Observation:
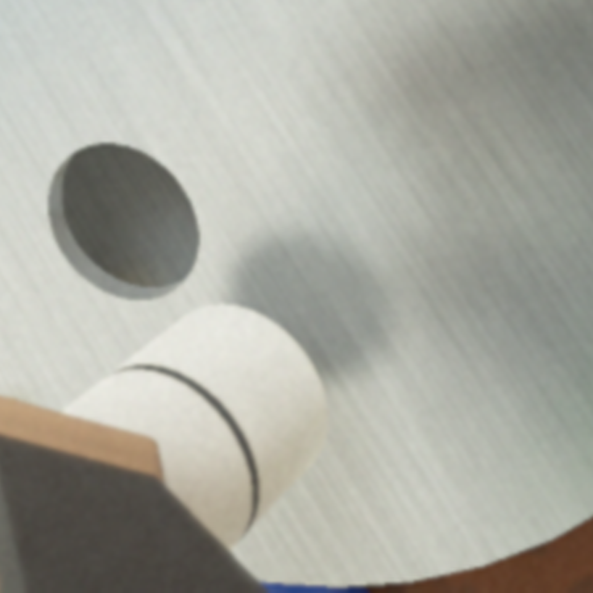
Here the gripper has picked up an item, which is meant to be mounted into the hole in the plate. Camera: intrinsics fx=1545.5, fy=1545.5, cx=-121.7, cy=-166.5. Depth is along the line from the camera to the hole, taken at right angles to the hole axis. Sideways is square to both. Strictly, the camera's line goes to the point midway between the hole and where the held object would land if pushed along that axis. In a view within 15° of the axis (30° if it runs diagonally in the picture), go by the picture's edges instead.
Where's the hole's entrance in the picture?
[121, 221]
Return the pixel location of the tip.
[242, 392]
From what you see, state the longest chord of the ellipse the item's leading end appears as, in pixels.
194 px
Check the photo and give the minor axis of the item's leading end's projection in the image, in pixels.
140 px
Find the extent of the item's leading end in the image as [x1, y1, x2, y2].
[163, 305, 327, 479]
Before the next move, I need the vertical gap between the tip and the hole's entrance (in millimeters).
9.2 mm
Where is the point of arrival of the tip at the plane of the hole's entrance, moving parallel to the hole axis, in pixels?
[275, 347]
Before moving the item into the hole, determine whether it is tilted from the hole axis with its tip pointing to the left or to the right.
Right
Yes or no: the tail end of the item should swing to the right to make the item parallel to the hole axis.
Yes
